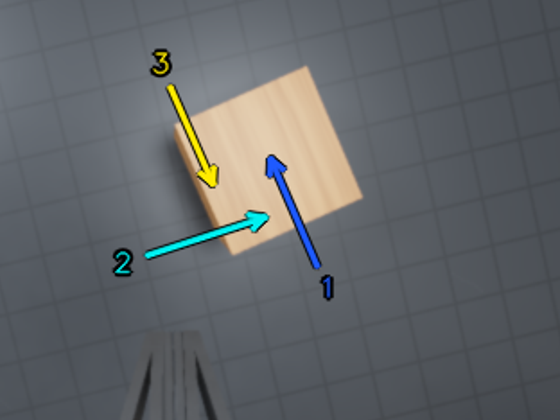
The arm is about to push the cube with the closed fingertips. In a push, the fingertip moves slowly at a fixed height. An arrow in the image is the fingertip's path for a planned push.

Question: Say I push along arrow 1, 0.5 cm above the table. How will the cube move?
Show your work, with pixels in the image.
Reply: The push goes from (317, 265) to (270, 158).
In the image, it goes mostly up.
The center of mass is at (256, 163). Projected to the push's height, it's at (248, 164).
The push's line passes right of the center of mass.
Pushing up, right of the center of mass, turns it counterclockwise.
Answer: It slides, and turns counterclockwise by about 15° (seen from above).
